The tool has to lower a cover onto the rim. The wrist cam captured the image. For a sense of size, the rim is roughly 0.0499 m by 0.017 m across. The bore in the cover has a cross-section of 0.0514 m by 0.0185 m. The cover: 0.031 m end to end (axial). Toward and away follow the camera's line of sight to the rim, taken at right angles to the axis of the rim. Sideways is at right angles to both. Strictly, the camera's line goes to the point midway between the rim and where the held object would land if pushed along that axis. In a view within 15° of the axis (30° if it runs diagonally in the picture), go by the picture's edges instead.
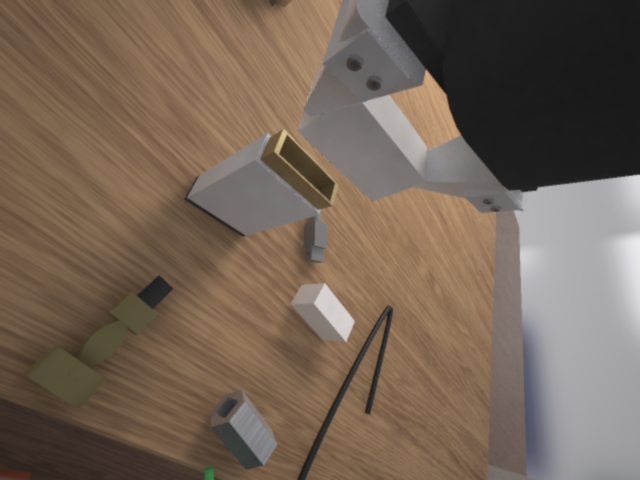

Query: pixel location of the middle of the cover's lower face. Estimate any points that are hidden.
(342, 153)
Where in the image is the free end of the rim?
(309, 169)
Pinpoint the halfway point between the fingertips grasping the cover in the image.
(357, 144)
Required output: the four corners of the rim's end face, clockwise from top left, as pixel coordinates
(283, 128), (338, 184), (332, 205), (274, 151)
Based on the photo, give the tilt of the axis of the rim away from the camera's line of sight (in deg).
50.9
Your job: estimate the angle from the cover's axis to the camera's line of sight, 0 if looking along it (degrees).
58.6
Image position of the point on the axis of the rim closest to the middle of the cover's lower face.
(349, 152)
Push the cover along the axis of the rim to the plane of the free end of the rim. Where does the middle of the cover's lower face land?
(302, 170)
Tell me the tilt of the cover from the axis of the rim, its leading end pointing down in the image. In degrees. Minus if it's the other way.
3.5
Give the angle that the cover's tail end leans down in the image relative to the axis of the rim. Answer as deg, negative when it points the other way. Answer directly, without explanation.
-3.5
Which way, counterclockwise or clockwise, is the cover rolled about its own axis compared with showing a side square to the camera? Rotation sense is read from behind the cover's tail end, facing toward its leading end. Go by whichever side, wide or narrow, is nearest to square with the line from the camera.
Counterclockwise
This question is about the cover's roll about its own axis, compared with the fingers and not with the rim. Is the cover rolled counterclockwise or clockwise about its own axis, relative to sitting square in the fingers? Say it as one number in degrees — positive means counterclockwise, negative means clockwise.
-6.8
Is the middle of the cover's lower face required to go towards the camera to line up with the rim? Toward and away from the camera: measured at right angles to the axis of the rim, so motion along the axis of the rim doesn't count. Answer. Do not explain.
No
